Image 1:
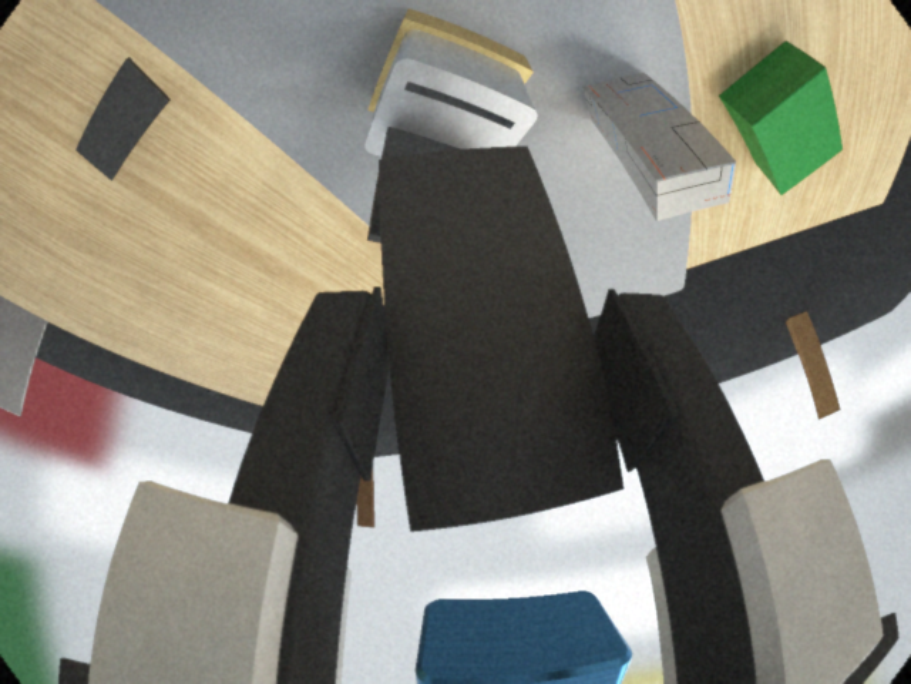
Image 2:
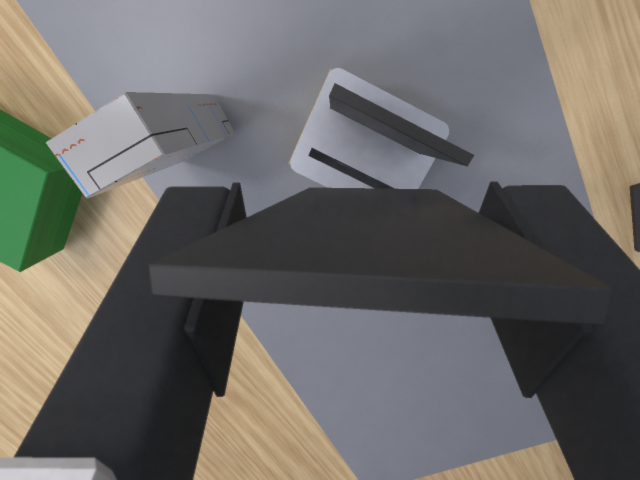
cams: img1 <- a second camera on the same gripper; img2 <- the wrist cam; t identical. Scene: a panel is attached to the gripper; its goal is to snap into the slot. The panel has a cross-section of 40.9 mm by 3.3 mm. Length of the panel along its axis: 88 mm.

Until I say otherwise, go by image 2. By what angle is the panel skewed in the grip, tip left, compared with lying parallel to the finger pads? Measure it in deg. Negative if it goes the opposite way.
-8

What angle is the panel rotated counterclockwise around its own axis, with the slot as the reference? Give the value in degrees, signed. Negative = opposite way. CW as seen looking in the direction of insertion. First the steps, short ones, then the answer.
Across its tip, its midline runs from (309, 192) to (436, 194)
Matched to the slot, that would run from (315, 165) to (427, 221)
So it's rolled about 26° counterclockwise
So: 26

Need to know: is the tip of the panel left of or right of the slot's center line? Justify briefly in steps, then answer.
Tip at (371, 193), slot at (354, 173)
Gap along the axis ≈ 33.5 mm
Pushed straight in, it lands at (362, 179)
Its miss has a component of 8.3 px right
Scale that way ≈ 2.41 px/mm
Offset = 8.3 / 2.41 = 3.4 mm
So: right

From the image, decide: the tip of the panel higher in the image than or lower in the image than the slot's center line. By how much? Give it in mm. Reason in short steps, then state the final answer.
Tip at (371, 193), slot at (354, 173)
Gap along the axis ≈ 33.5 mm
Pushed straight in, it lands at (362, 179)
Its miss has a component of 6.1 px down in the image
Scale that way ≈ 2.42 px/mm
Offset = 6.1 / 2.42 = 2.5 mm
So: lower, 2.5 mm

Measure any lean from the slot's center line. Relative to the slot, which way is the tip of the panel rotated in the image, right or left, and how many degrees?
Right, 7 degrees

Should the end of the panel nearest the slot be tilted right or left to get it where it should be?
left

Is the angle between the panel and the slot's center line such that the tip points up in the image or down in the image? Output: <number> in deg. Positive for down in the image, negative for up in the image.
4
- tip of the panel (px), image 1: (454, 153)
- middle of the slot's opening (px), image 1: (462, 104)
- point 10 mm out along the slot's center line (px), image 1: (463, 118)
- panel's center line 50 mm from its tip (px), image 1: (489, 321)
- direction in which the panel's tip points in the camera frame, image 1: [-0.14, -0.94, 0.31]
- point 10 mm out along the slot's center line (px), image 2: (356, 176)
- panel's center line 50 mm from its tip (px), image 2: (367, 219)
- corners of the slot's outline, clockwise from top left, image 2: (311, 147), (400, 191), (396, 199), (308, 155)
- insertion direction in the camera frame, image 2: [0.04, -0.30, 0.95]
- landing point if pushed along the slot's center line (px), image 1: (452, 99)

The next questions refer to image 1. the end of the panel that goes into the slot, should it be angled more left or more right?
right

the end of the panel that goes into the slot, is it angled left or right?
left
